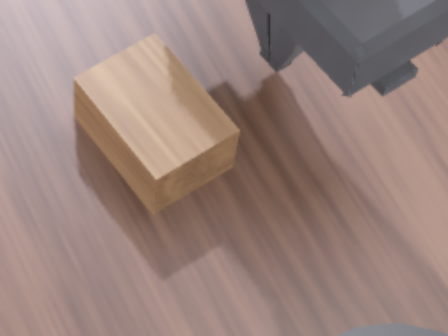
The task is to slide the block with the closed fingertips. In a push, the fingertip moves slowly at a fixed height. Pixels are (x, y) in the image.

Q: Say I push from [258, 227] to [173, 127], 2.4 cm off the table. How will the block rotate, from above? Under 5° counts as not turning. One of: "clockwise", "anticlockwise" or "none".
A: none
